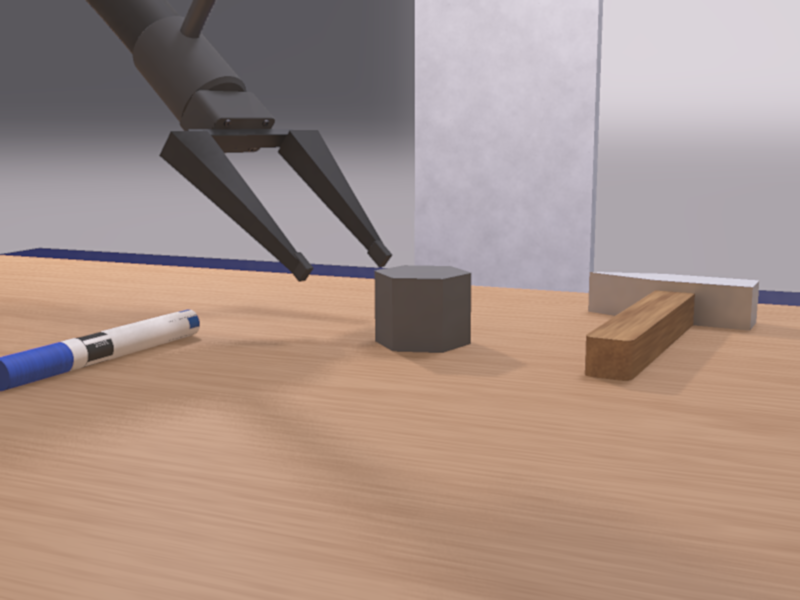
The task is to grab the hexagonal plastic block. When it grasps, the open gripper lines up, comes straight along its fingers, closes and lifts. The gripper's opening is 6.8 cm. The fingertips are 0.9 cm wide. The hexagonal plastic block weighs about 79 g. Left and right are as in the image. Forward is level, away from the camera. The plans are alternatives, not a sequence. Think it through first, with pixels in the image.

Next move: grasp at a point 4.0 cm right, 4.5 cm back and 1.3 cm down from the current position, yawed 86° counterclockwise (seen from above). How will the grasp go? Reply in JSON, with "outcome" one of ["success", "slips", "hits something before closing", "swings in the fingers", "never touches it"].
Open fingertips: (370, 295) and (459, 309)
Their height above the table: 2.5 cm
Way in: clear.
The fingers overlap it by 2.8 cm from their tips.
Width at the pads: 4.9 cm
Once gripped, the pads press on it head-on.
Weight: about 79 g
Center of mass: (422, 307)
The pads can hold that.
Answer: {"outcome": "success"}

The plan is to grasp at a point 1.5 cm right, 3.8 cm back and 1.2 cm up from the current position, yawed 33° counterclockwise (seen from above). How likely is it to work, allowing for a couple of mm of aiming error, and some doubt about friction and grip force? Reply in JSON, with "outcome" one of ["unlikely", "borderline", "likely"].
Open fingertips: (361, 264) and (377, 248)
Their height above the table: 5.1 cm
Way in: clear.
Between the pads: nothing. They close 0.8 cm short of it.
Answer: {"outcome": "unlikely"}

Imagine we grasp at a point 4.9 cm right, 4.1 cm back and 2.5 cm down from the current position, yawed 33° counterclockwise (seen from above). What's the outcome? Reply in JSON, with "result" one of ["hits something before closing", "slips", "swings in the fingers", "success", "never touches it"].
Open fingertips: (424, 333) and (433, 310)
Their height above the table: 1.3 cm
Way in: clear.
The fingers overlap it by 4.3 cm from their tips.
Width at the pads: 4.9 cm
Once gripped, the pads press on it head-on.
Weight: about 79 g
Center of mass: (422, 307)
The pads can hold that.
Answer: {"result": "success"}

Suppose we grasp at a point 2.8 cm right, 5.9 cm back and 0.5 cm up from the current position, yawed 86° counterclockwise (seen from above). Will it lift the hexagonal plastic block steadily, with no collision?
Open fingertips: (349, 268) and (438, 280)
Their height above the table: 4.3 cm
Way in: clear.
The fingers overlap it by 0.2 cm from their tips.
They meet a corner or a slope.
That's too steep for friction to hold.
Answer: No.

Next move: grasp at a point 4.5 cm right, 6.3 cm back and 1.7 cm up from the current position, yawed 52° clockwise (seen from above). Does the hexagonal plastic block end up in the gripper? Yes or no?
Open fingertips: (360, 254) and (483, 254)
Their height above the table: 5.5 cm
Way in: clear.
Between the pads: nothing. They close 1.3 cm to the side of it.
Answer: No

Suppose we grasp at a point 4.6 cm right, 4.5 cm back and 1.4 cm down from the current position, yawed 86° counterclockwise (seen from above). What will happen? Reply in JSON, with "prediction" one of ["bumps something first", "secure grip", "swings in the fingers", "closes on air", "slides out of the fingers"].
Open fingertips: (381, 295) and (471, 310)
Their height above the table: 2.5 cm
Way in: clear.
The fingers overlap it by 3.1 cm from their tips.
Width at the pads: 5.0 cm
Once gripped, the pads press on it head-on.
Weight: about 79 g
Center of mass: (422, 307)
The pads can hold that.
Answer: {"prediction": "secure grip"}

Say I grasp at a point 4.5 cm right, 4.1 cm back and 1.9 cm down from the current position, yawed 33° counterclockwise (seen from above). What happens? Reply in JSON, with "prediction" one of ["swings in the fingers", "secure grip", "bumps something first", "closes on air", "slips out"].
Open fingertips: (416, 322) and (426, 300)
Their height above the table: 1.9 cm
Way in: clear.
The fingers overlap it by 3.6 cm from their tips.
Width at the pads: 4.9 cm
Once gripped, the pads press on it head-on.
Weight: about 79 g
Center of mass: (422, 307)
The pads can hold that.
Answer: {"prediction": "secure grip"}

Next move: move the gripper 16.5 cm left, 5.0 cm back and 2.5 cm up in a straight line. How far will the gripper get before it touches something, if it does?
Path of the gripper's tip: (348, 268) to (50, 238)
Height above the table: 3.8 cm to 6.3 cm
Nothing is in the way.
Answer: All the way
